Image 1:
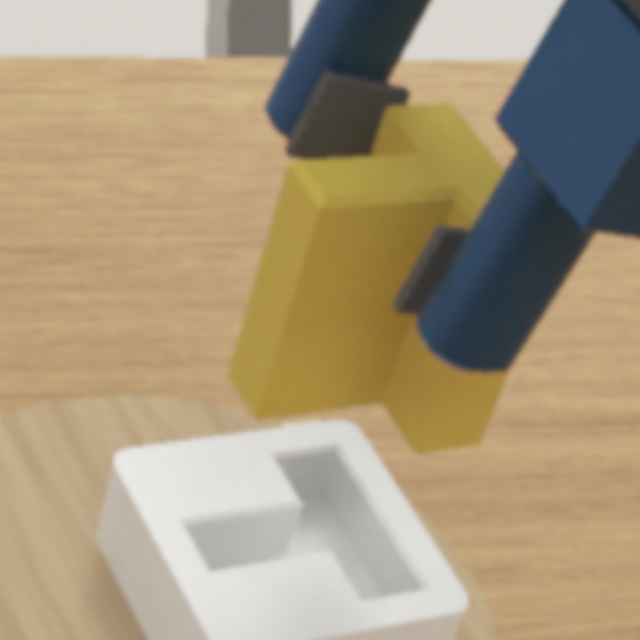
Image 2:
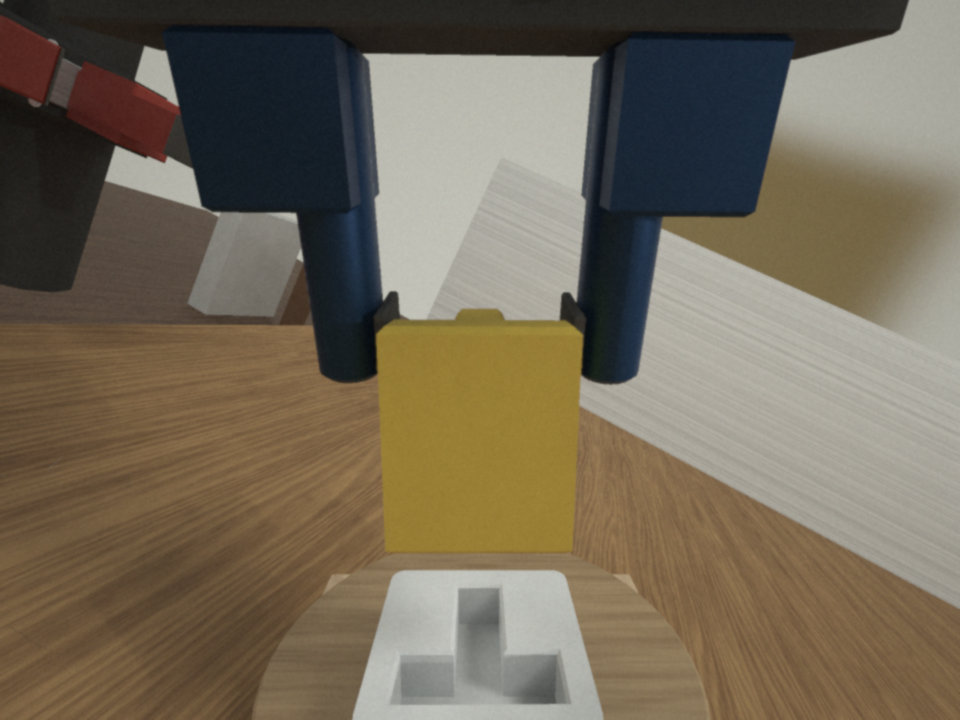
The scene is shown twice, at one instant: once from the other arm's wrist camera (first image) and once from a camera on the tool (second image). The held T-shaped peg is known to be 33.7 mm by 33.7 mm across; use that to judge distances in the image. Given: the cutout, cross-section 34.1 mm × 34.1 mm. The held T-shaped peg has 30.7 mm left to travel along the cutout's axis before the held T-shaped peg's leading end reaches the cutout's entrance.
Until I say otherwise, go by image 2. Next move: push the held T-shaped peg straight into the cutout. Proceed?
Yes. It's lined up and straight, so slide it straight in.
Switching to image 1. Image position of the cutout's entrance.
(290, 529)
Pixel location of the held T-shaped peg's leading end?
(336, 391)
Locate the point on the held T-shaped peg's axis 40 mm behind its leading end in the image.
(406, 181)
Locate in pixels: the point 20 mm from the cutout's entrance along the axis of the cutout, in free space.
(319, 441)
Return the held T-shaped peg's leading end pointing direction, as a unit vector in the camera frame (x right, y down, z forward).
[-0.27, 0.70, 0.67]
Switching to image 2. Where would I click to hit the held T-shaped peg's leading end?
(479, 510)
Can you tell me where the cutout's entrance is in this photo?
(478, 634)
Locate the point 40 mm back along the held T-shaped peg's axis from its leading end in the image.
(479, 324)
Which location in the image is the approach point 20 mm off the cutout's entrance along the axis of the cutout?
(479, 555)
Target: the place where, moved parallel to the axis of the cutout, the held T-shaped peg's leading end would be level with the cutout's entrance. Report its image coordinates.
(478, 634)
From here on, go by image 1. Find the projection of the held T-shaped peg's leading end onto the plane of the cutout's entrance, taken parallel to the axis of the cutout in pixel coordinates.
(290, 530)
